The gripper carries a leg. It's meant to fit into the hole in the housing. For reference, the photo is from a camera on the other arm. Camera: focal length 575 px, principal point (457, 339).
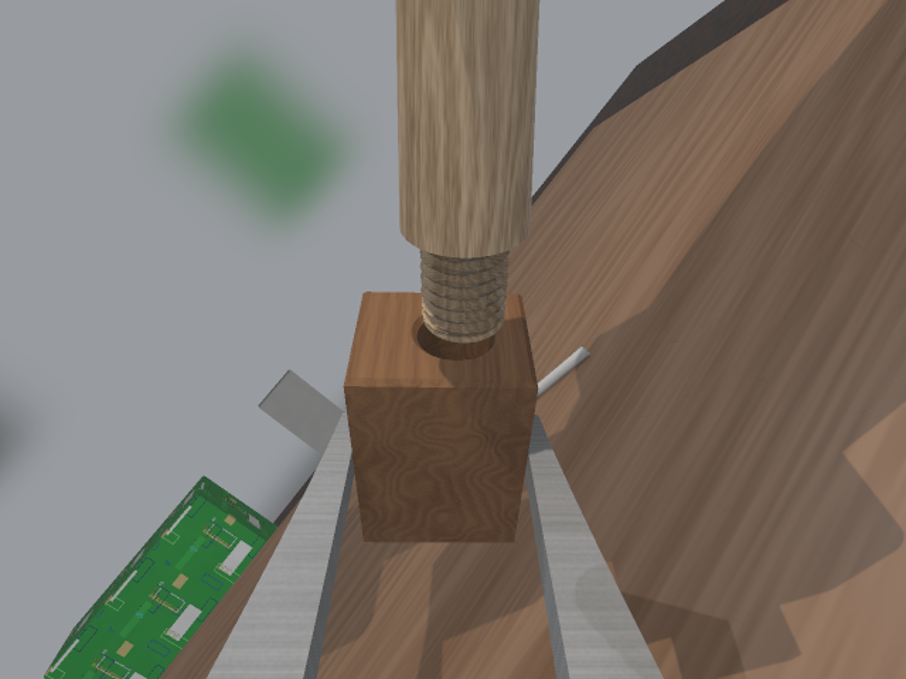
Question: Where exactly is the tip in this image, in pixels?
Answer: (463, 318)
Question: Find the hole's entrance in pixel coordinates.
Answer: (456, 331)
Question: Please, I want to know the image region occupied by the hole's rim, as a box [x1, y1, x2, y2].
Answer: [417, 308, 495, 356]
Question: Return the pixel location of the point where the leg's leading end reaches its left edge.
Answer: (425, 317)
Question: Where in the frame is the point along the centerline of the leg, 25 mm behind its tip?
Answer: (465, 197)
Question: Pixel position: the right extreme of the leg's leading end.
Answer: (501, 319)
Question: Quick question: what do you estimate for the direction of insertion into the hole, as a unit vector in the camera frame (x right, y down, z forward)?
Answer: [-0.03, 0.78, 0.62]
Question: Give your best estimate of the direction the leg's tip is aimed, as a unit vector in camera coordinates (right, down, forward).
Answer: [0.00, 0.77, 0.64]
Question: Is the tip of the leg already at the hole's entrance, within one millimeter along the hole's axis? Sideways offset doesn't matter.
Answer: no
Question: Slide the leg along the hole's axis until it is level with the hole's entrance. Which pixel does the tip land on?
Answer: (461, 368)
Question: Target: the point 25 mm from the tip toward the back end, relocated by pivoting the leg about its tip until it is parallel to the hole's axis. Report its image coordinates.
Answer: (468, 196)
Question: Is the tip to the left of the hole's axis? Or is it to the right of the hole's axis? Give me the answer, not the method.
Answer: right
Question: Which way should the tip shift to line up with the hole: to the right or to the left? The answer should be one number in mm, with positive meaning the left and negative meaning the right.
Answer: 1.4
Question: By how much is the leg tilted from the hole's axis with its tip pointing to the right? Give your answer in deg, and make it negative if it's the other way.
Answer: 1
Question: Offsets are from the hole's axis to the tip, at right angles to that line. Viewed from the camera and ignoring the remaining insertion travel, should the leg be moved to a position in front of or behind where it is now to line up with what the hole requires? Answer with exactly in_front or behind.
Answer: behind
